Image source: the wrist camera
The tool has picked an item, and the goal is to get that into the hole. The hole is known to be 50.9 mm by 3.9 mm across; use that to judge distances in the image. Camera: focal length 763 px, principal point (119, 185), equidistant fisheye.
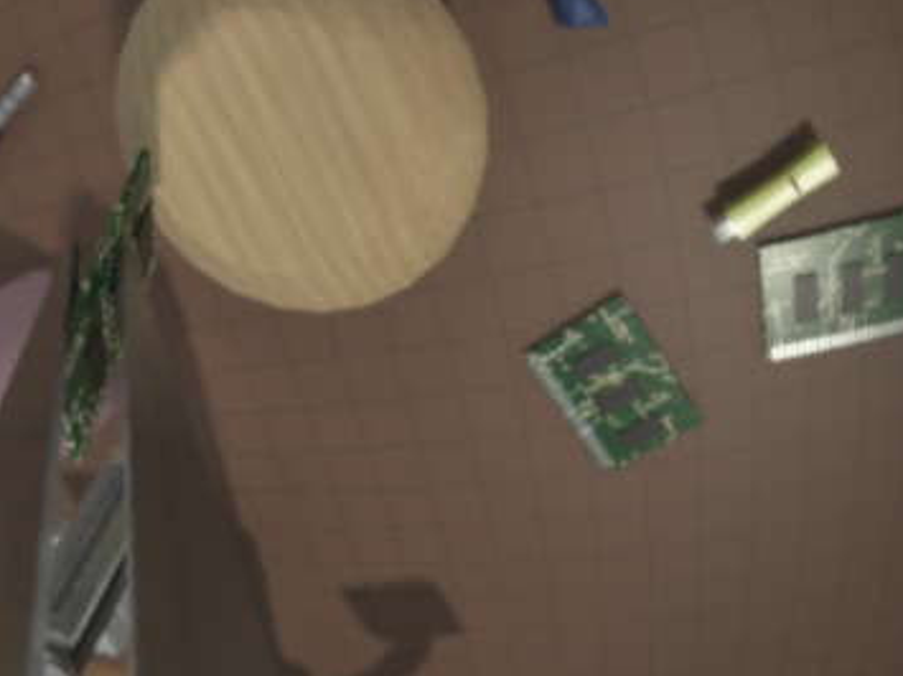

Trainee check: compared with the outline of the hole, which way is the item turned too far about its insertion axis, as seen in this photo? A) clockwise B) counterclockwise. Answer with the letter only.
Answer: B
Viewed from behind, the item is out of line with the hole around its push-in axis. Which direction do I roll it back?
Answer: Clockwise
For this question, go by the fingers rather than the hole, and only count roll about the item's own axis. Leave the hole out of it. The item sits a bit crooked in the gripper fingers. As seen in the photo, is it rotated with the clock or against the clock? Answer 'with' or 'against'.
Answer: with
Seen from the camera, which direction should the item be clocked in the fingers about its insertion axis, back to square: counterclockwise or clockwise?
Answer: counterclockwise
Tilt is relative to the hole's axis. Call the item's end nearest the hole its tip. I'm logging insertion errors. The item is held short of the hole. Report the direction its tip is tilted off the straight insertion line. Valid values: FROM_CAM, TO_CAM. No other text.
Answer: FROM_CAM
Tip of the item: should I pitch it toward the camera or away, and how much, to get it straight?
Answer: Toward, 23°
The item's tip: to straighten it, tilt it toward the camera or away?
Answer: Toward, by 23°.
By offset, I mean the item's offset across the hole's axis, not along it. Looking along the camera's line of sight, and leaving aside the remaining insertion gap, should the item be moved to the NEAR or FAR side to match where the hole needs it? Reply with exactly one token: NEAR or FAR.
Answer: NEAR
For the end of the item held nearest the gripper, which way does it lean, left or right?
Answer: left
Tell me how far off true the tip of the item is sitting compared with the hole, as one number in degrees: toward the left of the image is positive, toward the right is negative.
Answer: -8°
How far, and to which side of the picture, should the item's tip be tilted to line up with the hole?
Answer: 8° to the left
